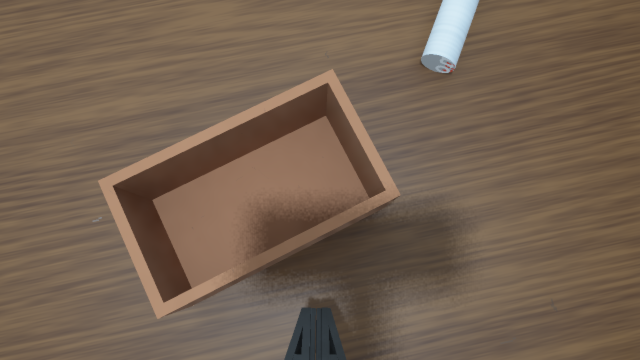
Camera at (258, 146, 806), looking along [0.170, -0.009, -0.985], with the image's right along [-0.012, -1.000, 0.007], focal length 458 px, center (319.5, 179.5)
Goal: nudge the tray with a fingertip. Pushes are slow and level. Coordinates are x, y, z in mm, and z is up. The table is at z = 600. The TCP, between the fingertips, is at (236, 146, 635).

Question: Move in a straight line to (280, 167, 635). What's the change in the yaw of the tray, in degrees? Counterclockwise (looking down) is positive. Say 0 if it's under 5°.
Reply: 0
